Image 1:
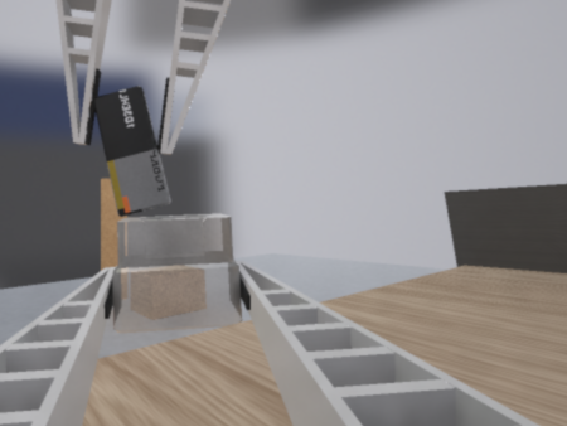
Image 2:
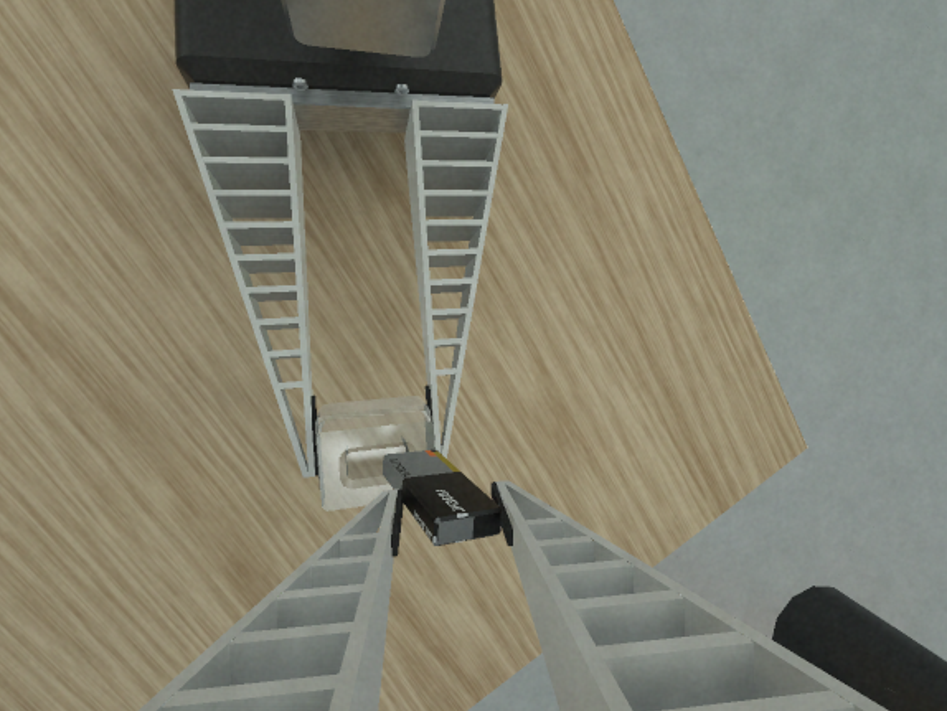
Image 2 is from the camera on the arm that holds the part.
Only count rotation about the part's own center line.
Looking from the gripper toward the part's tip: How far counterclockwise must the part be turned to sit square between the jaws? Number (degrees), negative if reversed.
7
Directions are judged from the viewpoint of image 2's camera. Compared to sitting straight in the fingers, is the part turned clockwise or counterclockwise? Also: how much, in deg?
Clockwise, 7 deg
